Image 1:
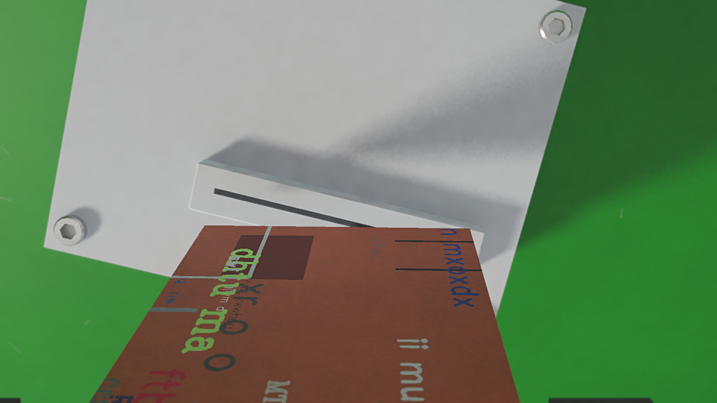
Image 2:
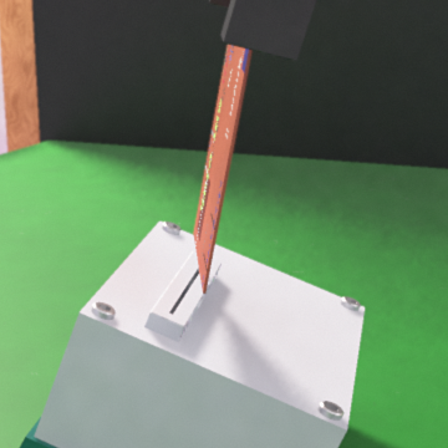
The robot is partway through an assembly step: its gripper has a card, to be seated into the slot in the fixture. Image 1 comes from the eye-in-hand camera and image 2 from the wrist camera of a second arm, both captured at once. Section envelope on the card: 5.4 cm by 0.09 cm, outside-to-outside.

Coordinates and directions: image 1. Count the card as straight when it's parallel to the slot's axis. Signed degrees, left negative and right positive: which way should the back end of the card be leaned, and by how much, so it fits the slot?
+2.3°

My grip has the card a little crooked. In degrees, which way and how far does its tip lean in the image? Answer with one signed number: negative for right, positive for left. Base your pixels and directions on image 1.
-2.3°

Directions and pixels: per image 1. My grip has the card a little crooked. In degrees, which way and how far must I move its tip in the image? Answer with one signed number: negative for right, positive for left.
2.3°

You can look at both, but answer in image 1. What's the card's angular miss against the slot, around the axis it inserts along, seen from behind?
13.9 degrees counterclockwise

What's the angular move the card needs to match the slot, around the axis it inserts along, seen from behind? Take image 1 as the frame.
13.9 degrees clockwise

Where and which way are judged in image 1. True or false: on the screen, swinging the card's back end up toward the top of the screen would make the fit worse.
False
